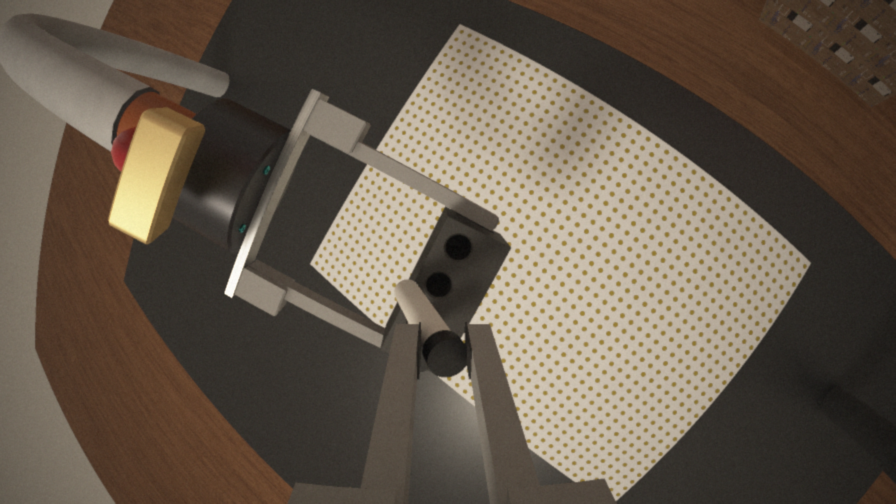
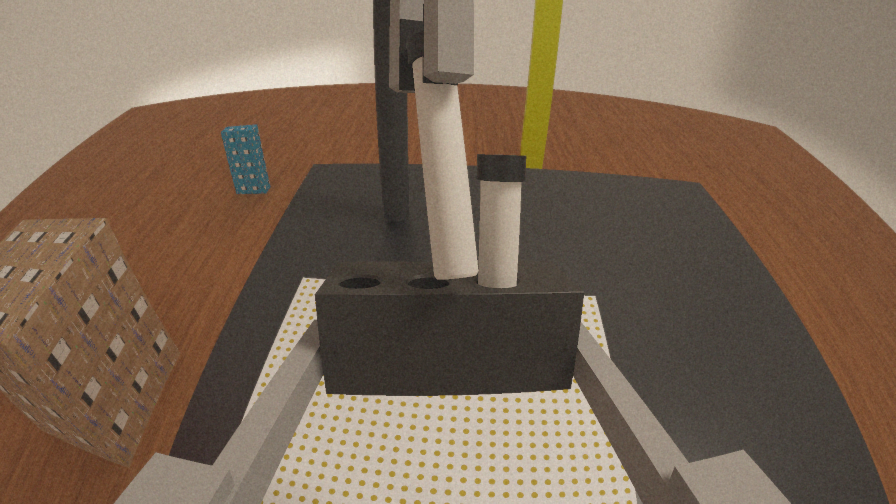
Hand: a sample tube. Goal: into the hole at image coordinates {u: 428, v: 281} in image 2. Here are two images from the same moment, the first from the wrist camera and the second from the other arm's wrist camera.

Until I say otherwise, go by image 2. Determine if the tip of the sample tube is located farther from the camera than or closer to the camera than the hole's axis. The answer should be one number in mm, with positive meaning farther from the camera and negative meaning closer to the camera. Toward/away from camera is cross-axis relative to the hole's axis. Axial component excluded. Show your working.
Image 2: leading end at (456,276), hole at (428,281)
Image 1: leading end at (406,290), hole at (438,285)
Let g be the gap along the axis, d the offset away from image 2's camera, and s the offset to the right in image 2
s ≈ 8.3 mm
In image 2 it looks 1.2 mm out along the axis: 0.95 g + 0.31 d - 0.01 s = 1.2
In image 1 it looks -16.2 mm across the axis (right is positive): 0.85 d - 0.53 s = -16.2
Solving: g = 5.9 mm, d = -13.9 mm
Answer: -13.9

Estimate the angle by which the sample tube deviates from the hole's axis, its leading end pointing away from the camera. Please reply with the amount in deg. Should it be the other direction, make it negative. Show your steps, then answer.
If it were straight, the sample tube would be seen about 73° from end-on
It's seen about 86° from end-on
Its back end leans 86 - 73 = 13° farther from the camera, so its leading end points closer to the camera
Answer: -13

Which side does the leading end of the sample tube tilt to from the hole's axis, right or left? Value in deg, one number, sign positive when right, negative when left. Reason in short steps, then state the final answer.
Leading end at (456,276)
50 mm back along its center line: (437,104)
If it were straight, that would be at (459,93)
The difference has a component of 21.0 px left
At about 3.62 px/mm, that's 21.0 / 3.62 = 5.8 mm
Its back end leans asin(5.8 / 50) = 7° that way, so its leading end points right
Answer: +7
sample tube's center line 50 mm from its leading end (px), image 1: (432,333)
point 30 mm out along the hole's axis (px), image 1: (440,307)
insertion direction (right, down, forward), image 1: [-0.04, -0.24, 0.97]
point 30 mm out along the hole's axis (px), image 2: (428,185)
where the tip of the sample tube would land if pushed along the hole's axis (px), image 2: (456,296)
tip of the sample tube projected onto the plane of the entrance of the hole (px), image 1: (406,286)
